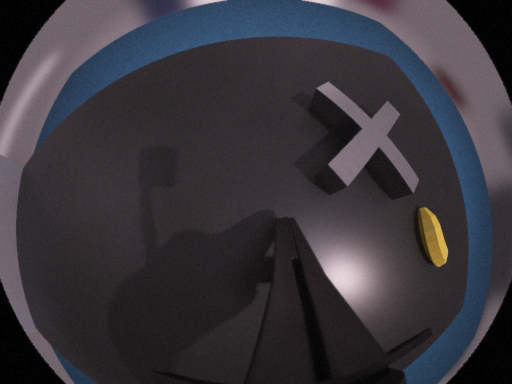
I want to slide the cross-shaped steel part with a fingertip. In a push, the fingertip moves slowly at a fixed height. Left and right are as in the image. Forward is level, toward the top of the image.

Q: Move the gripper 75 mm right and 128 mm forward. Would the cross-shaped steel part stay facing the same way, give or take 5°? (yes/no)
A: no
